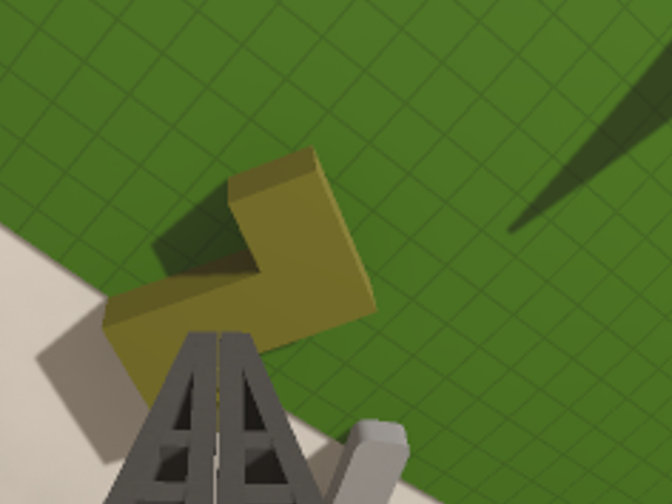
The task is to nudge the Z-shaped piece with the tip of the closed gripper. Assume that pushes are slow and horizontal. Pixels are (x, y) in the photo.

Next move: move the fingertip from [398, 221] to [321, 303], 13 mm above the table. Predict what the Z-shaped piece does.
It slides, and turns clockwise by about 15° (seen from above).
